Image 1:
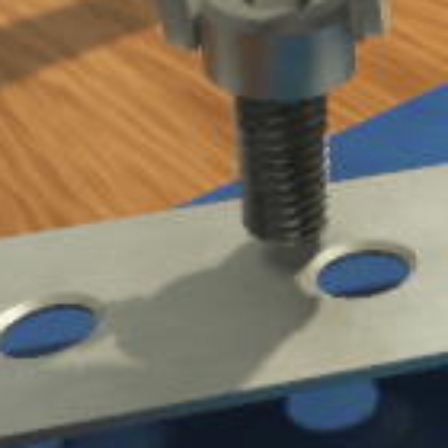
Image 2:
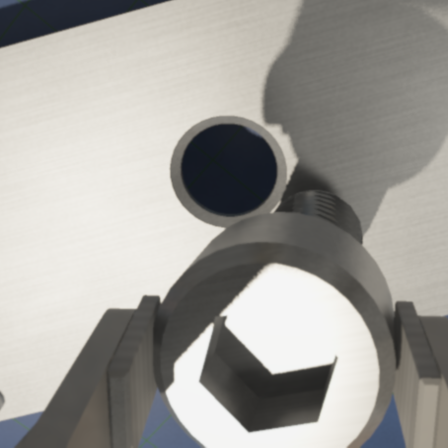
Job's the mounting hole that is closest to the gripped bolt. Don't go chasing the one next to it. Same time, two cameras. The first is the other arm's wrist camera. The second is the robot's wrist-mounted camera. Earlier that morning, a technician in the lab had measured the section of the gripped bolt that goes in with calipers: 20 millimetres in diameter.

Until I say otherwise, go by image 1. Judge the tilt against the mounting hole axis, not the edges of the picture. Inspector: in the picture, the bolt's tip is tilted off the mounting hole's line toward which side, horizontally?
Left
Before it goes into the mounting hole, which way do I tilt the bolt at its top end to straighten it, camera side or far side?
Far side
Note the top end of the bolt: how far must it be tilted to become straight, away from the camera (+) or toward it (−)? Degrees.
7°
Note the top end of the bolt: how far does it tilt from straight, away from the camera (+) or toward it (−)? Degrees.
-7°
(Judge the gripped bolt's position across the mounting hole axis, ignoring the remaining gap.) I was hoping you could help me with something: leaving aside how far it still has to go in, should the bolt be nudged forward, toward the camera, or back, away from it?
forward
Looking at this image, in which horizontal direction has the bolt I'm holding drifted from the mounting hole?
To the left.
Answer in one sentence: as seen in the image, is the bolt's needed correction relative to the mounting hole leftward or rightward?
Its needed correction is rightward.
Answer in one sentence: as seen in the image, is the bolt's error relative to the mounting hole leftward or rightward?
Its error is leftward.
